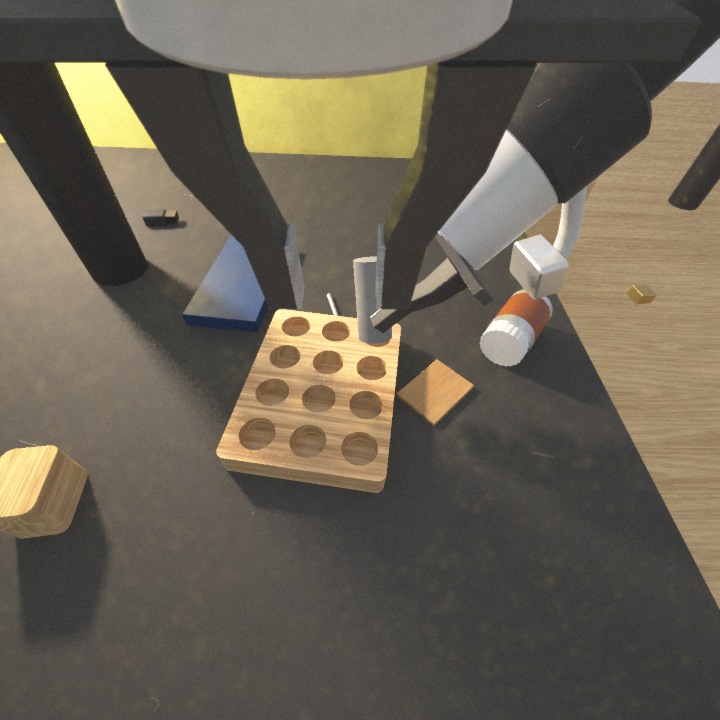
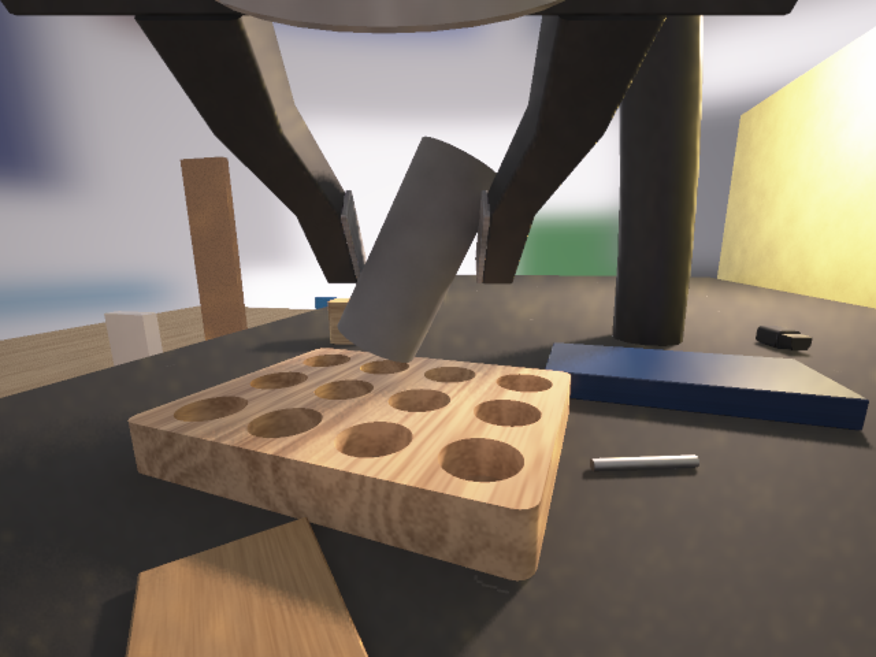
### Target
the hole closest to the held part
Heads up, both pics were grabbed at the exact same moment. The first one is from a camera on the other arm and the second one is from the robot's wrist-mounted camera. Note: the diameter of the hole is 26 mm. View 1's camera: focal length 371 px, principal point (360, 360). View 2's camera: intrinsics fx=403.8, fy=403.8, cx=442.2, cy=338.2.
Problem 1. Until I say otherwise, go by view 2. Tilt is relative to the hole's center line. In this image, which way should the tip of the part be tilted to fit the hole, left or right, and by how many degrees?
Right, 26 degrees
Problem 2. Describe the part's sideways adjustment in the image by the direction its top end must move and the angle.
Left, 26°
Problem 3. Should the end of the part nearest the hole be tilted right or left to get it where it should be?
right
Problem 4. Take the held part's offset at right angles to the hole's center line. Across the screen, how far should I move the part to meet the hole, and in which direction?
2 mm to the left
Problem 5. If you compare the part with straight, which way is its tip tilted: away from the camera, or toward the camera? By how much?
Away from the camera, 6 degrees
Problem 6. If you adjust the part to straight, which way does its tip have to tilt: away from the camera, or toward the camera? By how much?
Toward the camera, 6 degrees
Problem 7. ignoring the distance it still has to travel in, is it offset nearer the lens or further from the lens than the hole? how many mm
nearer the lens, 2 mm
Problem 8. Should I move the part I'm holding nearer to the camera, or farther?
I should move it farther.
